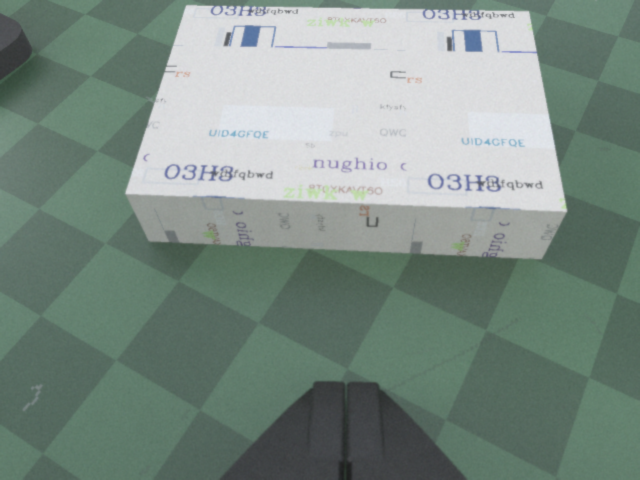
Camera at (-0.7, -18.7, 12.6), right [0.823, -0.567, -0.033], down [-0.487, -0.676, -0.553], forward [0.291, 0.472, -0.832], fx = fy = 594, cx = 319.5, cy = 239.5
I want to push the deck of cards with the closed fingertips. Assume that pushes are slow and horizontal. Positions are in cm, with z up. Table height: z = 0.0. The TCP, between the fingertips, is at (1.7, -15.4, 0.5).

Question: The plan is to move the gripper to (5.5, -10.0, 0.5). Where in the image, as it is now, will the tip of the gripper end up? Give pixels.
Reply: (341, 156)

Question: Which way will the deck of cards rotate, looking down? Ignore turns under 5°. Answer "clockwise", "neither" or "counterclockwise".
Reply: neither

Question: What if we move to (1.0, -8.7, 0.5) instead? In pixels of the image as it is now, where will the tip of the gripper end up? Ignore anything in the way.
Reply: (172, 205)

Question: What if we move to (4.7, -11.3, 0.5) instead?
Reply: (345, 201)
